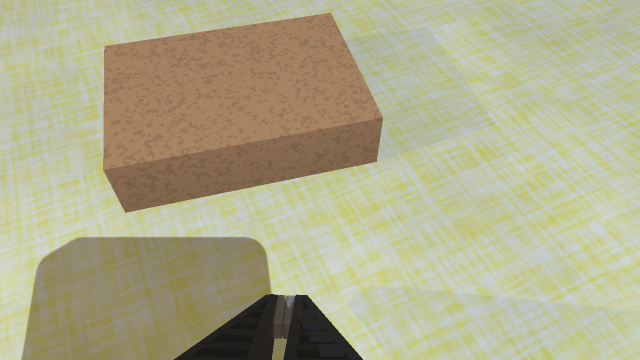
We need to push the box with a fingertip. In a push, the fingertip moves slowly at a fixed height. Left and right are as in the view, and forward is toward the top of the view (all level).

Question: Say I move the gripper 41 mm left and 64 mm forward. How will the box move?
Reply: It slides, and turns clockwise by about 15° (seen from above).

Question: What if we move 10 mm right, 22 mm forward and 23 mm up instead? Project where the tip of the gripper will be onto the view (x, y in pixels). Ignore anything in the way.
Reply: [320, 196]

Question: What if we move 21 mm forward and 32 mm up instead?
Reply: [285, 176]
